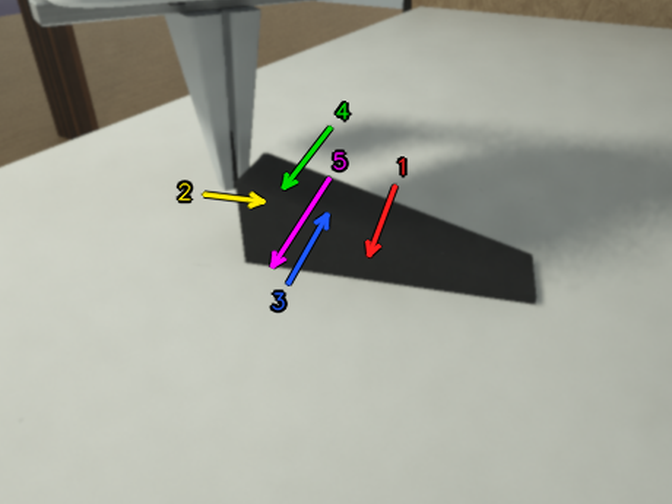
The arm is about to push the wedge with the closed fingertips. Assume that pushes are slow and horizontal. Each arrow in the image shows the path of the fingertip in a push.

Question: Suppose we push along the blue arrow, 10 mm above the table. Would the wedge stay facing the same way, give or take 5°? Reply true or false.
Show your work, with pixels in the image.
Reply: The push goes from (288, 283) to (327, 215).
In the image, it goes mostly up.
The center of mass is at (351, 231).
The push's line passes left of the center of mass.
Pushing up, left of the center of mass, turns it clockwise.
Answer: false
